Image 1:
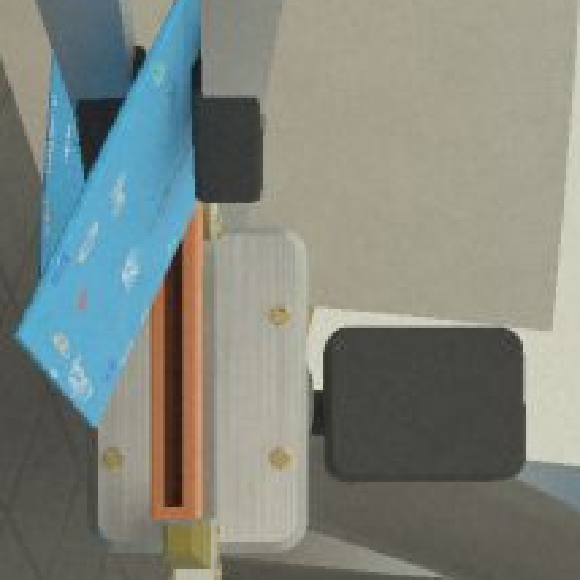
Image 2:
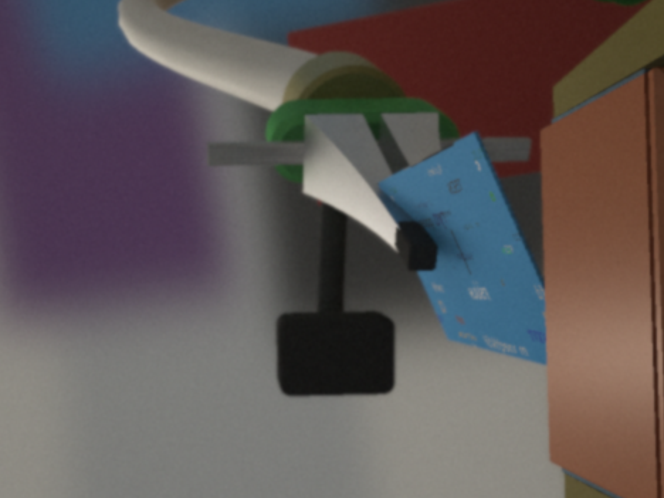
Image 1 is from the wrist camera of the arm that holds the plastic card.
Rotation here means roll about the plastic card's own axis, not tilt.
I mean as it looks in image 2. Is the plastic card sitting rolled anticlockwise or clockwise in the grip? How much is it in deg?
23.6° anticlockwise
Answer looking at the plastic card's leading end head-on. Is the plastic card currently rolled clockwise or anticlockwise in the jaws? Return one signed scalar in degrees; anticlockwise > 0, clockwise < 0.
23.6
